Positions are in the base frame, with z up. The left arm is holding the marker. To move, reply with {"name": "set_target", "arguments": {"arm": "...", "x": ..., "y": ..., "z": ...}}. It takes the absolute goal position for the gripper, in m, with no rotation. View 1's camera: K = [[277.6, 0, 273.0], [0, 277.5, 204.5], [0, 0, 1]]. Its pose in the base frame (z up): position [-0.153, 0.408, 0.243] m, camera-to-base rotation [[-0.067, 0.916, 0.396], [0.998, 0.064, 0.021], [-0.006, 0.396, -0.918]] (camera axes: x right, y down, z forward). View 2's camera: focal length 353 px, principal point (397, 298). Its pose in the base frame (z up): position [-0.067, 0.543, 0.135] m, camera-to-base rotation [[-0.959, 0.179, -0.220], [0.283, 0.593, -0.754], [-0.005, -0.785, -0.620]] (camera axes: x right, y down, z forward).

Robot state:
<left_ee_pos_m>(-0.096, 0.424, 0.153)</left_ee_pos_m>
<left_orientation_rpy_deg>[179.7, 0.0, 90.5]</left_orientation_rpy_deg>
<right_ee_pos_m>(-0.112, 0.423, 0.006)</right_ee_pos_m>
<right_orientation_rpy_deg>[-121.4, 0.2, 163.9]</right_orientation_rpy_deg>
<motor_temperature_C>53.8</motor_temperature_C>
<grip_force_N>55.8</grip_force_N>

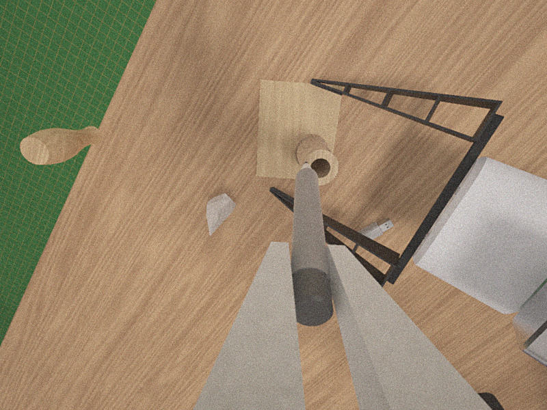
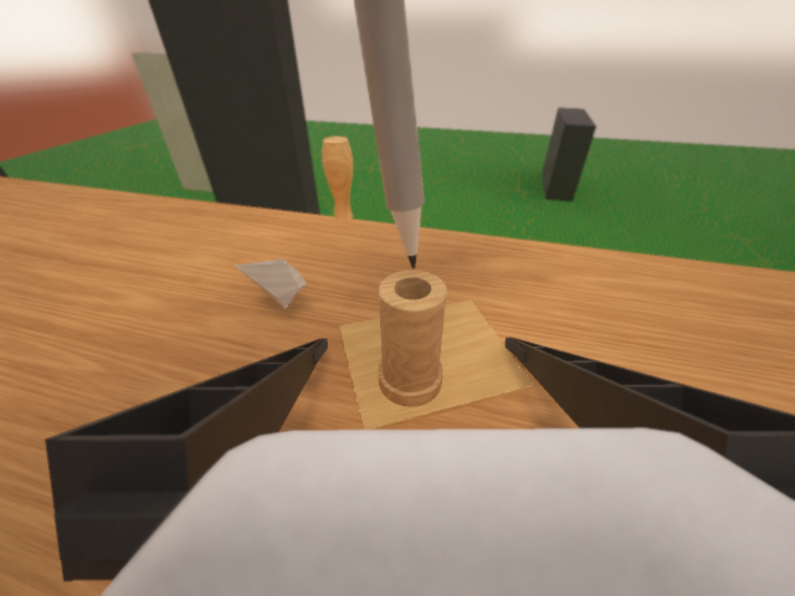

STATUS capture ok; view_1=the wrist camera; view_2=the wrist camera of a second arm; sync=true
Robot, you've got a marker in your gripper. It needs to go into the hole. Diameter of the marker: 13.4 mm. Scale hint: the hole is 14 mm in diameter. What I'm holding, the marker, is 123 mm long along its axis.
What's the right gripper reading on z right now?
0.006

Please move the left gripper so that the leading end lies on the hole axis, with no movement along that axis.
{"name": "set_target", "arguments": {"arm": "left", "x": -0.092, "y": 0.434, "z": 0.153}}

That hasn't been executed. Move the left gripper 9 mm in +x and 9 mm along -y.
{"name": "set_target", "arguments": {"arm": "left", "x": -0.087, "y": 0.415, "z": 0.153}}
